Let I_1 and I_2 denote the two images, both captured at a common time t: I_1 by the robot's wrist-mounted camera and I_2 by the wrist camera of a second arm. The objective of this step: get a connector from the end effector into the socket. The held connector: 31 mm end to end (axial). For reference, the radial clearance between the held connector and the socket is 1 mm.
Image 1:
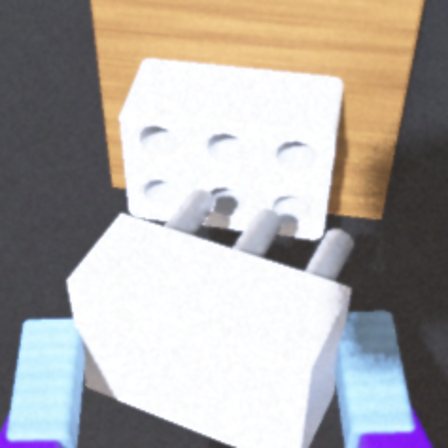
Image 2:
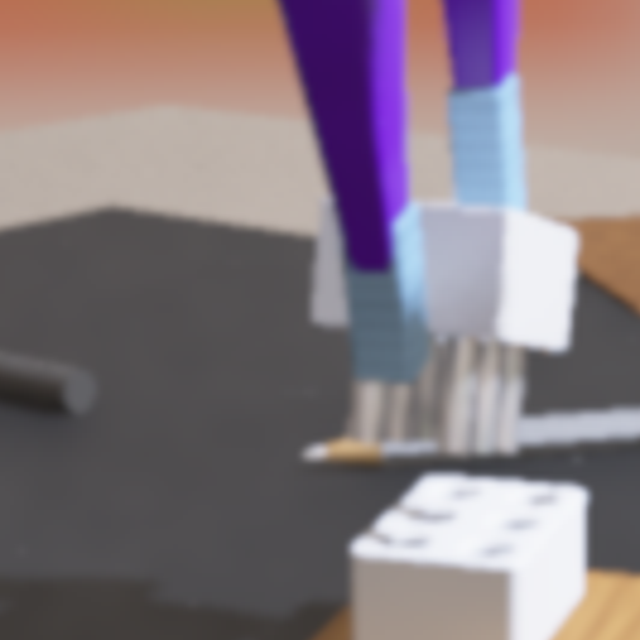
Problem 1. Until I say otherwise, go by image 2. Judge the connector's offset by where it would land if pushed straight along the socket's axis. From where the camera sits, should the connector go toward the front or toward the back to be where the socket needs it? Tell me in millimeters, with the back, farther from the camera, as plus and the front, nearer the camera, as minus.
+9 mm
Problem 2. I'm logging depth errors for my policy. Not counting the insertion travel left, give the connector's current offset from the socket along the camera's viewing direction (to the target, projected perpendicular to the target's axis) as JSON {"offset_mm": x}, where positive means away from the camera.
{"offset_mm": -9}
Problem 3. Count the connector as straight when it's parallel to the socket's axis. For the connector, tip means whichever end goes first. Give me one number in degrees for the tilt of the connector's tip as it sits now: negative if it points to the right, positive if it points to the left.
+5.3°
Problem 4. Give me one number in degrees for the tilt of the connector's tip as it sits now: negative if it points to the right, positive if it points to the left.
+5.3°
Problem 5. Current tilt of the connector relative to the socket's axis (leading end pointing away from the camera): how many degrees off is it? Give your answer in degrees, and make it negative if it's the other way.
-13.8
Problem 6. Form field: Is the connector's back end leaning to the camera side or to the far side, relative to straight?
The back end leans 13.8° to the far side.
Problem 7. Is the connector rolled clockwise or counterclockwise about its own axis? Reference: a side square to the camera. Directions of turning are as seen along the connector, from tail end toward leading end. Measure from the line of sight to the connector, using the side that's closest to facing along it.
Clockwise
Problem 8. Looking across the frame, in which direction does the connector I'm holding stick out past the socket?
To the left.
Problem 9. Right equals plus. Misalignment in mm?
-5 mm
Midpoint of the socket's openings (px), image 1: x=224, y=178
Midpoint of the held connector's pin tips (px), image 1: x=267, y=246
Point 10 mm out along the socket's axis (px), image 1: x=214, y=217
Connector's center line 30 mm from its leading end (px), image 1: x=187, y=374
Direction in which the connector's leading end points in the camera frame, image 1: [0.44, -0.67, 0.59]
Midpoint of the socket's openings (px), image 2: x=471, y=518
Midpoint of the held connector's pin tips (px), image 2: x=434, y=446
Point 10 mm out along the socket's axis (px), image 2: x=471, y=450
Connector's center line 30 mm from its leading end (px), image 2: x=453, y=222
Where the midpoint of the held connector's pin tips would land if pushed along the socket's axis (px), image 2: x=435, y=537
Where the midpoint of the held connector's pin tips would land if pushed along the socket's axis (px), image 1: x=278, y=195
